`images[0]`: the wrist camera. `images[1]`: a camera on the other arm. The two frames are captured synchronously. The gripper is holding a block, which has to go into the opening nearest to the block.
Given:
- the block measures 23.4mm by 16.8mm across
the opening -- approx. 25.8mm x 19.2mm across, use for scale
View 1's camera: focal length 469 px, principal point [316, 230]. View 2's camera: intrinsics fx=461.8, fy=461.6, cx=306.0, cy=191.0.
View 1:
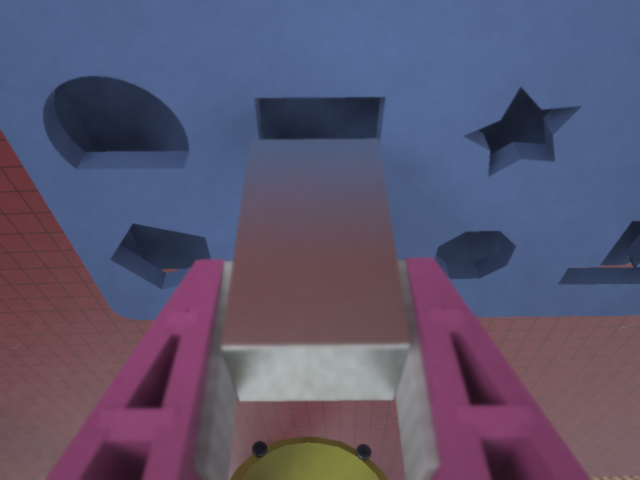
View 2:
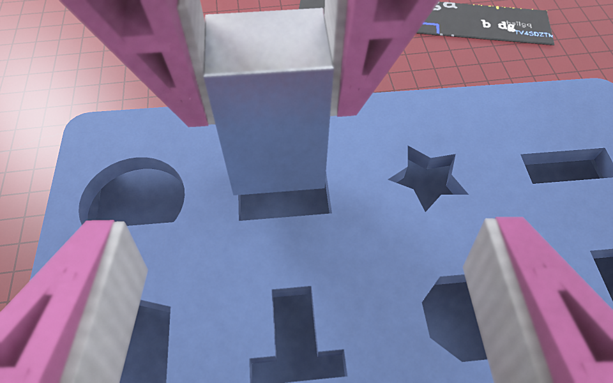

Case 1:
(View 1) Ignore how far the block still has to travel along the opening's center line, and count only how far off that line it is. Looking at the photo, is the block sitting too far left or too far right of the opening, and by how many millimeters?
Too far left, 1.2 mm
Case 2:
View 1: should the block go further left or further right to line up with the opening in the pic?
further right
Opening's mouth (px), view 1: [319, 137]
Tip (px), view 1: [314, 173]
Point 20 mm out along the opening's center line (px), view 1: [321, 204]
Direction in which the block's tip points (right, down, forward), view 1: [-0.01, -0.75, 0.66]
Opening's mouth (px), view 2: [283, 187]
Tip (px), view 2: [277, 165]
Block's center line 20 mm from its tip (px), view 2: [273, 115]
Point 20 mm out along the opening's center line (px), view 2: [280, 145]
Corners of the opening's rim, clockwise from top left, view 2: [237, 163], [324, 157], [332, 213], [238, 221]
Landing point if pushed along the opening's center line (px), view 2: [279, 188]
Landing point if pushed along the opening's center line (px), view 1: [314, 137]
